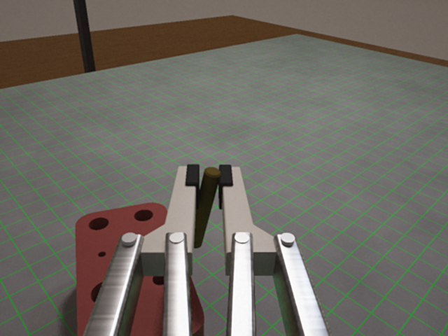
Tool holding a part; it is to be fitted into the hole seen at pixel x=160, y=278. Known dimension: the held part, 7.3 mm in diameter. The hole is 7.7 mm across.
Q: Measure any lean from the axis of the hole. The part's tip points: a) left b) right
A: a
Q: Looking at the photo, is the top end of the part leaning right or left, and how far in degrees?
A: Right, 10°
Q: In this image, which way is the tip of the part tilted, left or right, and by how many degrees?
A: Left, 10 degrees
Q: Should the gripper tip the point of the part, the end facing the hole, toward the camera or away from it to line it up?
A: Toward the camera
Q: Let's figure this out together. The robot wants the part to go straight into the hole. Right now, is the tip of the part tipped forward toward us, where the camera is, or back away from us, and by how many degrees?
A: Back away from us, 5 degrees.
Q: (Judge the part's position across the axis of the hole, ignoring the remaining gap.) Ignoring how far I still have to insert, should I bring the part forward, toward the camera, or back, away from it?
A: I should bring it forward.
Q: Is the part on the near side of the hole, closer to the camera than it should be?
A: No
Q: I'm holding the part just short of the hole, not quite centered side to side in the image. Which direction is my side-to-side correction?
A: Leftward.
